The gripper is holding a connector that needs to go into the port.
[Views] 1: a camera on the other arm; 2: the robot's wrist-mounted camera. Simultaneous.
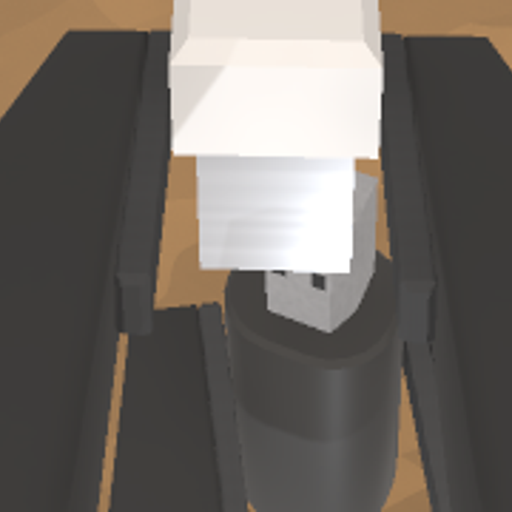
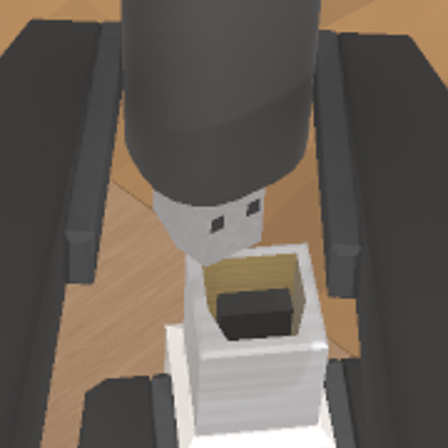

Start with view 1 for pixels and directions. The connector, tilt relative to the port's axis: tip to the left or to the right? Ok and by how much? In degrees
Left, 1 degree
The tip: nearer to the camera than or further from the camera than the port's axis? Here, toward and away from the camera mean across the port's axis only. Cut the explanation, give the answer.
Further
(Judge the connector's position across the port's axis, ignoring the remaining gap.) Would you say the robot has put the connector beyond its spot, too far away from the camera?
Yes
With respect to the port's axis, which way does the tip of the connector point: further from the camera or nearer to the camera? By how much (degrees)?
0 degrees
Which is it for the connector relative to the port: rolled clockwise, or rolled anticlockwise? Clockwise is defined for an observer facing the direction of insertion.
Anticlockwise
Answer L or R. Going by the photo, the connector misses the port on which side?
R
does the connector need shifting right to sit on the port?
no
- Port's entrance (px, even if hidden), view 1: (274, 217)
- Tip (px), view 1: (315, 193)
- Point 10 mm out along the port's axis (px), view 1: (274, 301)
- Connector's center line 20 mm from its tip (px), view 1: (314, 348)
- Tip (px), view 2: (212, 224)
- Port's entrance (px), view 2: (255, 296)
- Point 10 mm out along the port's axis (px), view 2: (261, 227)
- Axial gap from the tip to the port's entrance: 3.3 mm
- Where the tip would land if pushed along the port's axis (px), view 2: (211, 246)
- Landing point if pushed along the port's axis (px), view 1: (315, 164)
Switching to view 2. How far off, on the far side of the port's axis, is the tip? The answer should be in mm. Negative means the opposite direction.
4.6
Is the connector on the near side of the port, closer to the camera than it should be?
No
